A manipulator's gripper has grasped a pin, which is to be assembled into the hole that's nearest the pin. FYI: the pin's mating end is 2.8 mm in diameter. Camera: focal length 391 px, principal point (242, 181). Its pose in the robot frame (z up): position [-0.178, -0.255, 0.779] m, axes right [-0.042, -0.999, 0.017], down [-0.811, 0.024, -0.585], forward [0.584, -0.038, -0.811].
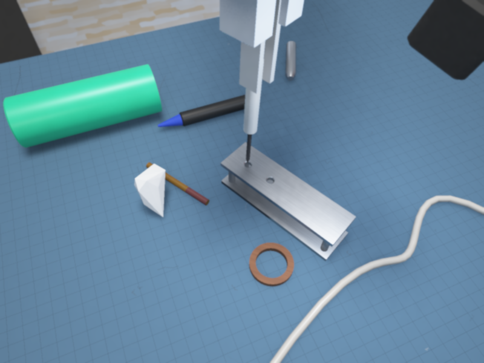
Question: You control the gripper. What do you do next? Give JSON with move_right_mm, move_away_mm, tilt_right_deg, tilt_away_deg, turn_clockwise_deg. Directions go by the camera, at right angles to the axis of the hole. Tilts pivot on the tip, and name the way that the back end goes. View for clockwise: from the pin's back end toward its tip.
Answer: {"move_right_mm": 0.4, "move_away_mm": 0.0, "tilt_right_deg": -1, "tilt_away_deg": -2, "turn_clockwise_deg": 0}

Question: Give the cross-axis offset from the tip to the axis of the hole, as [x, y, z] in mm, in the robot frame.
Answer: [-0.1, -0.4, 0.0]

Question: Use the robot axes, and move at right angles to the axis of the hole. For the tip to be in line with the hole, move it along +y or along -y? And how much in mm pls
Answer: 0.4 mm -y

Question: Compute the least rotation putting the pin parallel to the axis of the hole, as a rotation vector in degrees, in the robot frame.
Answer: [-1, -2, 0]
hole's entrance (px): (247, 164)
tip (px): (247, 162)
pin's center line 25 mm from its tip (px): (249, 137)
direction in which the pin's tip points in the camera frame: [-0.04, 0.61, 0.79]
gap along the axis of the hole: 1.6 mm
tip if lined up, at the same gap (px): (248, 162)
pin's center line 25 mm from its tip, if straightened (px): (248, 138)
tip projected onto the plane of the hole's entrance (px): (247, 164)
